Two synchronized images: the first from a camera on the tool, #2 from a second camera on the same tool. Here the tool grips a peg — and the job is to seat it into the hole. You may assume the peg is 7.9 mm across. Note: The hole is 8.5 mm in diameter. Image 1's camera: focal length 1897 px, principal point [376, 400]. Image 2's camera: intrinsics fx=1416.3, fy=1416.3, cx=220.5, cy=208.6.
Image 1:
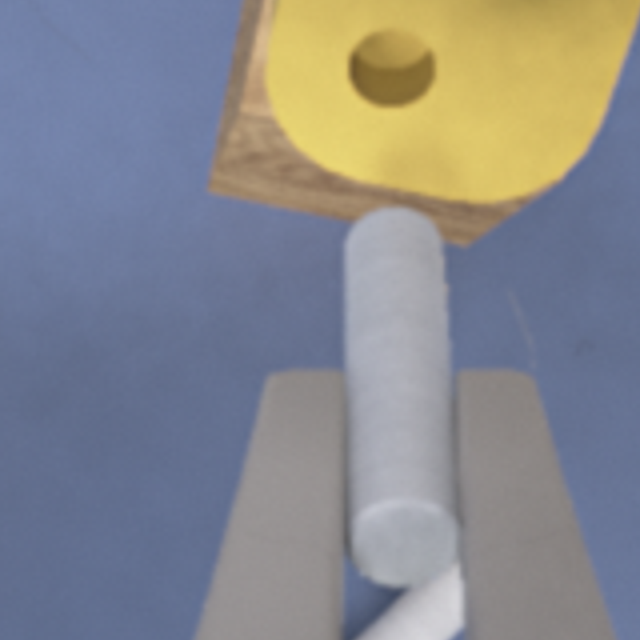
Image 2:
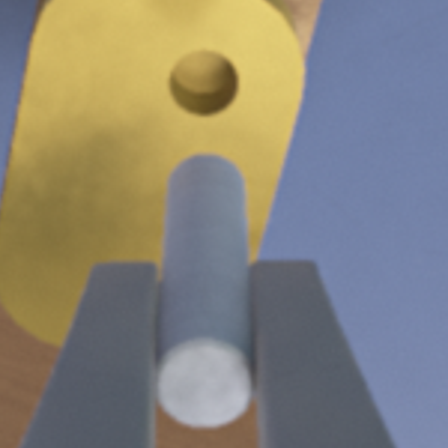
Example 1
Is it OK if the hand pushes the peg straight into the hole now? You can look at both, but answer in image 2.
Yes. It's lined up and straight, so guide it straight in.
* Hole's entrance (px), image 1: [391, 69]
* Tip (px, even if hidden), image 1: [394, 245]
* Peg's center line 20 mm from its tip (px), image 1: [398, 392]
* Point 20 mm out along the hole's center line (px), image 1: [393, 177]
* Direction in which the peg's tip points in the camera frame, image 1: [-0.01, -0.60, 0.80]
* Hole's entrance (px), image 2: [204, 83]
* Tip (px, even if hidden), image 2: [206, 187]
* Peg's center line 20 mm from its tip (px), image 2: [205, 281]
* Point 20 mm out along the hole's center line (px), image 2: [205, 146]
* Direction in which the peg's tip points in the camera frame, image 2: [-0.01, -0.42, 0.91]
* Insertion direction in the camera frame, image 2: [-0.02, -0.42, 0.91]
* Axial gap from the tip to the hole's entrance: 3.09 cm
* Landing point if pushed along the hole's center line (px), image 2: [204, 83]
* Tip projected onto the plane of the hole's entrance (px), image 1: [391, 69]
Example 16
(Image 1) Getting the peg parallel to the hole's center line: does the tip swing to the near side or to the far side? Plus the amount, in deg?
0°
